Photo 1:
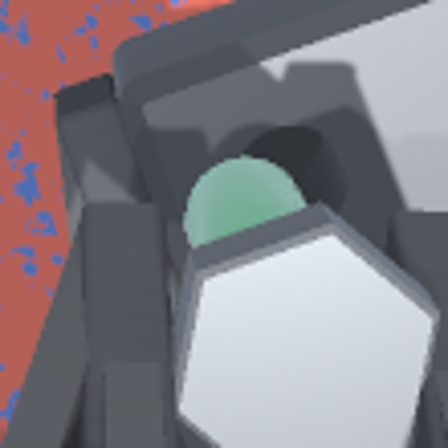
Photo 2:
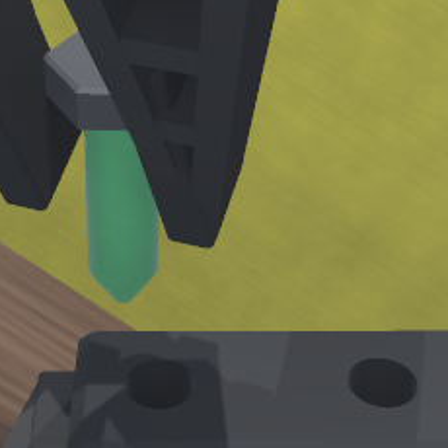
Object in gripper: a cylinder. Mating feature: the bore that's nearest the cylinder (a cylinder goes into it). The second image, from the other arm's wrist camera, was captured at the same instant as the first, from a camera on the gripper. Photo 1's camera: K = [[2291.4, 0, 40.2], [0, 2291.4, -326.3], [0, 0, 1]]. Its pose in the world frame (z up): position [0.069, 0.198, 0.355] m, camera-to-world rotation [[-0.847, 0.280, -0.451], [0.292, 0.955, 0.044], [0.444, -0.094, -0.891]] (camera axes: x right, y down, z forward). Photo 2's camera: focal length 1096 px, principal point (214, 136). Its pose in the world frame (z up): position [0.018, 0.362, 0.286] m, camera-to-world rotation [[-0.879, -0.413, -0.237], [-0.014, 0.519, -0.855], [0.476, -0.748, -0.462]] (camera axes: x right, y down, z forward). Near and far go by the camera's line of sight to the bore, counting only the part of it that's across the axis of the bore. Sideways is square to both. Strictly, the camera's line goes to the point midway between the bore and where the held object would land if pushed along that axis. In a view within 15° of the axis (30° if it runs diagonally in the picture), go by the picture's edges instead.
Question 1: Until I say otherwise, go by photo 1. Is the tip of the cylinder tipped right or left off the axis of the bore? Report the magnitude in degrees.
Left, 1°

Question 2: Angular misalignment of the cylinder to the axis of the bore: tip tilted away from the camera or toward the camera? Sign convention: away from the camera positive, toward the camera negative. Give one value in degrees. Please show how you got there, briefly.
Tip at (236, 194)
30 mm back along its center line: (291, 330)
If it were straight, that would be at (279, 318)
The difference has a component of 15.7 px away from the camera
At about 15.03 px/mm, that's 15.7 / 15.03 = 1.0 mm
Its back end leans asin(1.0 / 30) = 2° that way, so its tip points toward the camera
=> -2

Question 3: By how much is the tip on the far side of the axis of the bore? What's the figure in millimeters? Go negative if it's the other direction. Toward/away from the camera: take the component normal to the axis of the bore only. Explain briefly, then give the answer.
Photo 1: tip at (236, 194), bore at (292, 181)
Photo 2: tip at (123, 296), bore at (159, 383)
Let g be the gap along the axis, d the offset away from photo 1's camera, and s the offset to the right in photo 1
s ≈ -4.6 mm
In photo 1 it looks -0.8 mm out along the axis: 0.28 g + 0.96 d + 0.04 s = -0.8
In photo 2 it looks 11.2 mm out along the axis: 0.72 g - 0.69 d + 0.02 s = 11.2
Solving: g = 11.8 mm, d = -4.1 mm
=> -4.1
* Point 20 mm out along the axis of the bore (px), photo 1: (323, 251)
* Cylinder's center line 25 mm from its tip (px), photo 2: (122, 137)
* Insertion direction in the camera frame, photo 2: [-0.02, 0.85, 0.52]
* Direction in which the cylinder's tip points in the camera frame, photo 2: [-0.04, 0.84, 0.55]
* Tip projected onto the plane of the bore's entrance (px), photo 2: (125, 363)
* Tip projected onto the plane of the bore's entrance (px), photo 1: (223, 156)
